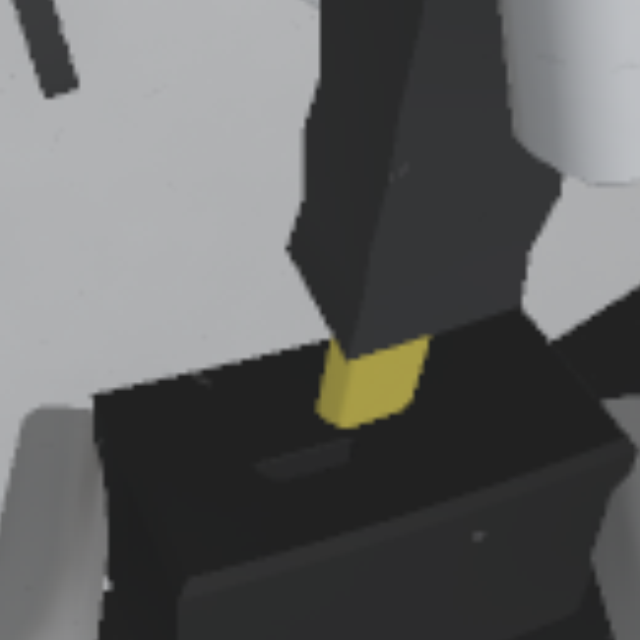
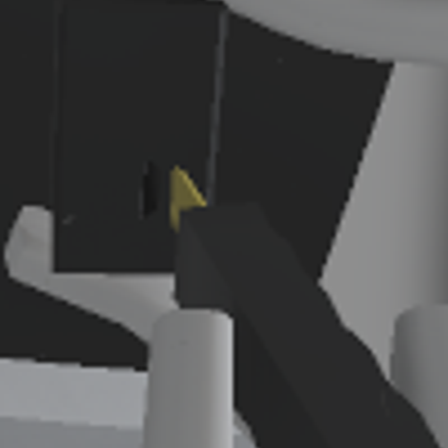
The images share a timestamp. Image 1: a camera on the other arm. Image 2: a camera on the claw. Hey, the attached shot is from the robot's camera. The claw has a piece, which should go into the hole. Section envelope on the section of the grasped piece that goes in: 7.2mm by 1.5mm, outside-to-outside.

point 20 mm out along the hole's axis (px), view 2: (168, 267)
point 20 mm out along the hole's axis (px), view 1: (334, 242)
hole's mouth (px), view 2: (151, 190)

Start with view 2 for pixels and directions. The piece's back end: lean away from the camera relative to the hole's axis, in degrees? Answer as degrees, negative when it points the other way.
5

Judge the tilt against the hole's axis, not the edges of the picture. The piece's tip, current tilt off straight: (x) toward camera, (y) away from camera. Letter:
x

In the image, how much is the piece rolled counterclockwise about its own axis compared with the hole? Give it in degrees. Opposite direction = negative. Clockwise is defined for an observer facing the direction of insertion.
1
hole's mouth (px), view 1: (309, 461)

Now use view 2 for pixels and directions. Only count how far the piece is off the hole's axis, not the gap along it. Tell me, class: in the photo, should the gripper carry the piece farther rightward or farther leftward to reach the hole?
It should carry it farther leftward.
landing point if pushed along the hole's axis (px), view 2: (171, 170)
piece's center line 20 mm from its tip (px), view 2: (232, 278)
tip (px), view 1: (368, 413)
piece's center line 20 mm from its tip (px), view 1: (419, 212)
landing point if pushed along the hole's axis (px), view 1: (358, 474)
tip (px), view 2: (177, 191)

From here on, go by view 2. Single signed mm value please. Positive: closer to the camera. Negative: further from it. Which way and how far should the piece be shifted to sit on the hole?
-2.0

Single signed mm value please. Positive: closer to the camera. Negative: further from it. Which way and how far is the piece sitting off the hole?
2.0
